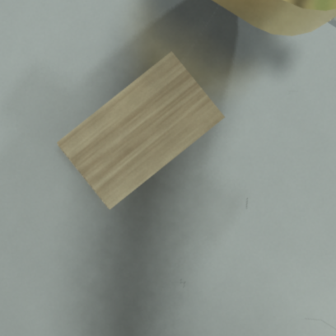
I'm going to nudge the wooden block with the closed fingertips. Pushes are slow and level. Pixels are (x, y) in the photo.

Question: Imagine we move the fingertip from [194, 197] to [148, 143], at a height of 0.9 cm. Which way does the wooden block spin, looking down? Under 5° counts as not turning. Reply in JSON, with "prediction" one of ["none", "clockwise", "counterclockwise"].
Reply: {"prediction": "none"}
